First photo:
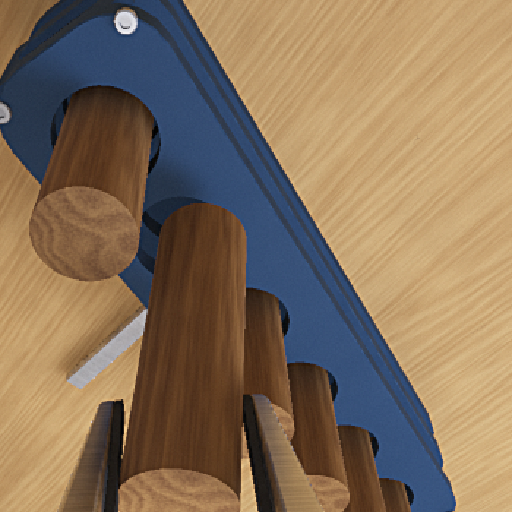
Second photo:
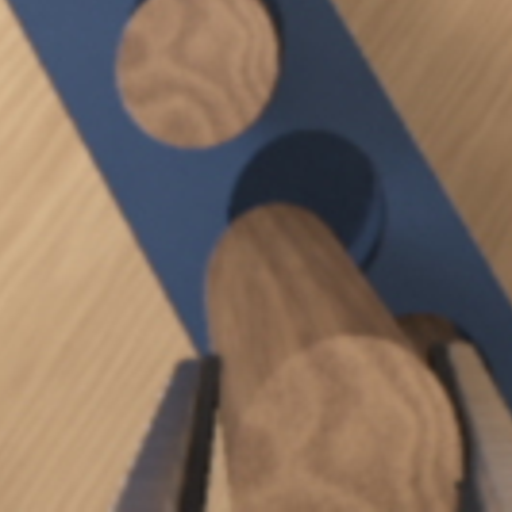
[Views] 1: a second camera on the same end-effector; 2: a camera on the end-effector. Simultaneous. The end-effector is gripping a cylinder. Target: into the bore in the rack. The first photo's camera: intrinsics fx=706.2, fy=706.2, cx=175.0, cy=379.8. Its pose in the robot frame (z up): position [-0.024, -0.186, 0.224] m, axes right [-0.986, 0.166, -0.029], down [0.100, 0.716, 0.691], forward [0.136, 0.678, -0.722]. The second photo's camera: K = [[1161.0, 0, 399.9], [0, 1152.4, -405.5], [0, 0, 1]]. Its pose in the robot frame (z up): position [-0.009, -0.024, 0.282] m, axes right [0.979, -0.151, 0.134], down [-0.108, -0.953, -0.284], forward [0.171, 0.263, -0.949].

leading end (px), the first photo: x=202, y=240
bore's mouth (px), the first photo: x=181, y=241
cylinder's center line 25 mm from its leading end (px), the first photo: x=197, y=300
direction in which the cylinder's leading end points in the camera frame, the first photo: [0.08, -0.72, 0.68]
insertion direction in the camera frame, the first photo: [0.03, -0.69, 0.72]
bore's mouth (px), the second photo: x=307, y=215
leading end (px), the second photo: x=274, y=281
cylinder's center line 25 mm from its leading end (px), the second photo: x=288, y=319
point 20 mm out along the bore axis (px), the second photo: x=314, y=243
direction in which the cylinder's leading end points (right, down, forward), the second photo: [-0.19, 0.33, 0.93]
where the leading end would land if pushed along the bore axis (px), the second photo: x=272, y=263
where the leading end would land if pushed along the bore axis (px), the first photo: x=202, y=218

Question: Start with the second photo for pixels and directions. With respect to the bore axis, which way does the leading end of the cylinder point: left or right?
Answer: left

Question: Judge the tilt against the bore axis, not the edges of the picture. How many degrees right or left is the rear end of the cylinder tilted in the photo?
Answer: 3° right.

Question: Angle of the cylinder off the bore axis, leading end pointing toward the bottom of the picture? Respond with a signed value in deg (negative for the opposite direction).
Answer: 3

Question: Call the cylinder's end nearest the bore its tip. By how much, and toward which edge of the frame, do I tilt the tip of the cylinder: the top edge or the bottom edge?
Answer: 3° toward the top edge

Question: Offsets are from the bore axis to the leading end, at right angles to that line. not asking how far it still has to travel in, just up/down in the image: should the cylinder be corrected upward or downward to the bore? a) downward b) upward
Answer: b

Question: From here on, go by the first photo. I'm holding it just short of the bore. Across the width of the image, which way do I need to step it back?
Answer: To the left.
